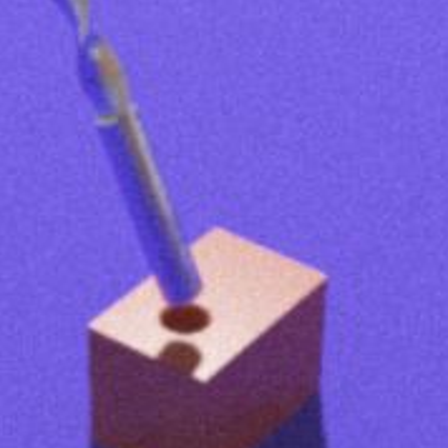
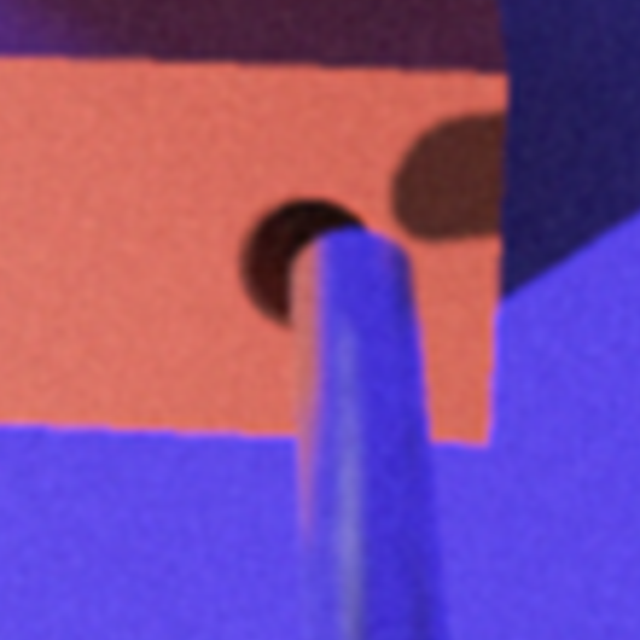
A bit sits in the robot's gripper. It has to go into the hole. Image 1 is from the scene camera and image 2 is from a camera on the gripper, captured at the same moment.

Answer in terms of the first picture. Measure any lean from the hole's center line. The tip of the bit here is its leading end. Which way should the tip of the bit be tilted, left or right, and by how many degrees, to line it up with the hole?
Left, 19 degrees

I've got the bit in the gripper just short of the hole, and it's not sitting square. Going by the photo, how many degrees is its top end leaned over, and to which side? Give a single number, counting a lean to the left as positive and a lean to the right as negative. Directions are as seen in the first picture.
19°

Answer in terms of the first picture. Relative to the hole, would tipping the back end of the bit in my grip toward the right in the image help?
Yes

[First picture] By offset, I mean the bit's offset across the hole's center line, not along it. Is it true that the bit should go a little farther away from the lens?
Yes

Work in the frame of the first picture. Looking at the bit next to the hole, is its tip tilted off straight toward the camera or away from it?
Its tip is tilted off toward the camera.
